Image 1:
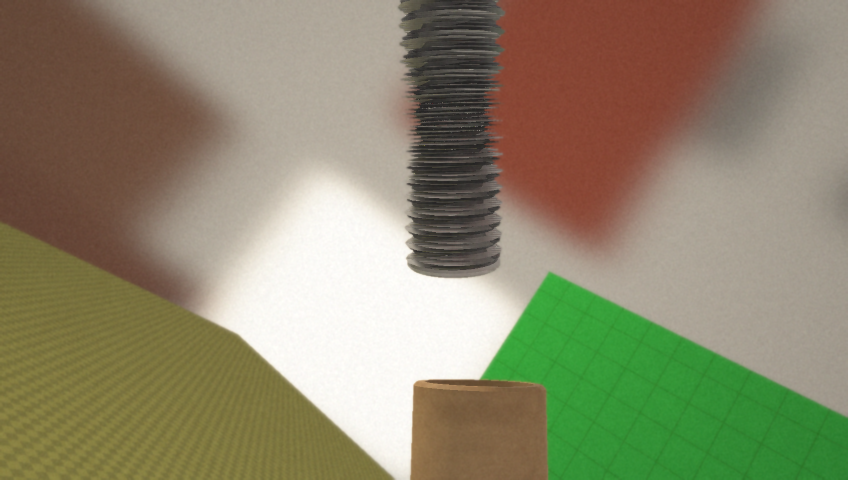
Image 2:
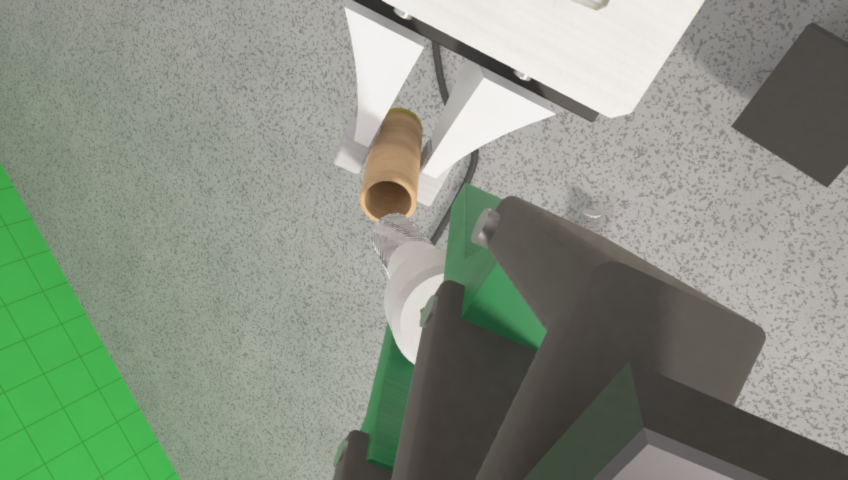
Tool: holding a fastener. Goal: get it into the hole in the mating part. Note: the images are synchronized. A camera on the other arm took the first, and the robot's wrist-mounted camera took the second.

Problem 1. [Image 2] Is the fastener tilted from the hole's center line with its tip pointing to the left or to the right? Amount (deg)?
9° left

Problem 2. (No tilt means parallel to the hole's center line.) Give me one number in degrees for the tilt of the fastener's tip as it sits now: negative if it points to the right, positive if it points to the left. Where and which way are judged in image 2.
+9°

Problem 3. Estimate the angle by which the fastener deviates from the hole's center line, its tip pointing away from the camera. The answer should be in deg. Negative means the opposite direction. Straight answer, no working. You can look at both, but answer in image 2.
24

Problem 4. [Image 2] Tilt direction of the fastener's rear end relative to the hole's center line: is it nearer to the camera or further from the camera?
nearer

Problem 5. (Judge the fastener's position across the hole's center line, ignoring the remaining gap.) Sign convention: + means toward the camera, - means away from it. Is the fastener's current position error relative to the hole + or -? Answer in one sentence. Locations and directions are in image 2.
The error is -.

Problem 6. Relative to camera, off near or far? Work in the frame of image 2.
Far
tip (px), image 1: (453, 265)
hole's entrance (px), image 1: (478, 382)
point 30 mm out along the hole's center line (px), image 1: (480, 142)
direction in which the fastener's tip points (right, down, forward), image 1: [0.02, 0.97, 0.23]
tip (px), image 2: (394, 235)
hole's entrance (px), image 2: (387, 201)
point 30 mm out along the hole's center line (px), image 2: (377, 269)
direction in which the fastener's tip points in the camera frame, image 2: [-0.17, -0.22, 0.96]
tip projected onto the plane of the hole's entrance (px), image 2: (398, 206)
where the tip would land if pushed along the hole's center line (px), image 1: (451, 381)

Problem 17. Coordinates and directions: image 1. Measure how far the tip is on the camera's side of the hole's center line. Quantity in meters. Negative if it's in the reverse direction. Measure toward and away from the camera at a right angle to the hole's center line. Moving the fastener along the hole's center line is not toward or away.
-0.0001

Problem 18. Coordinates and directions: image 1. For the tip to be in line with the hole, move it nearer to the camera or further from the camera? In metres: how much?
0.0001 m nearer
